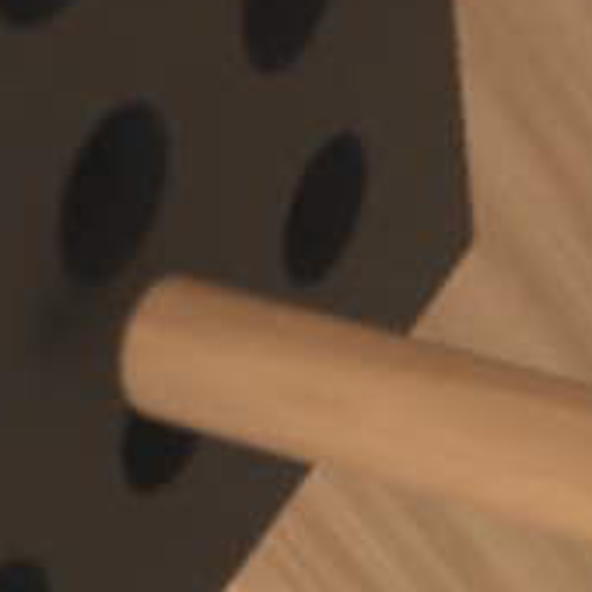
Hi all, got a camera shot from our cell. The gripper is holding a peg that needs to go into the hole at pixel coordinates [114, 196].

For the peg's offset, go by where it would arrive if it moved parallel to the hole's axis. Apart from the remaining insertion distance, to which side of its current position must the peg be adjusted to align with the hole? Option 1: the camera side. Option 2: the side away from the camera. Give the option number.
1

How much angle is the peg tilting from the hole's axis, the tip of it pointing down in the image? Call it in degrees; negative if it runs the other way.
5

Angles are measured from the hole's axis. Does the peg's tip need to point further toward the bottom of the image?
No

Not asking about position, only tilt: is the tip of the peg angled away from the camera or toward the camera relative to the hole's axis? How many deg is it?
away, 7°

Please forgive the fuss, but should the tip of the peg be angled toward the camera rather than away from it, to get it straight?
Yes

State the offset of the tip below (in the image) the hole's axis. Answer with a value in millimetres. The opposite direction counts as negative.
6

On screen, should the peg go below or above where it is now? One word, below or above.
above
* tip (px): (166, 346)
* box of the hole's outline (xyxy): [57, 102, 168, 287]
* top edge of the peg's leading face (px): (185, 278)
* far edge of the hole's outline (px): (157, 215)
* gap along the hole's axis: 3 mm
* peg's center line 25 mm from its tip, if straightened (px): (584, 510)
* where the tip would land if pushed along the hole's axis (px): (116, 326)
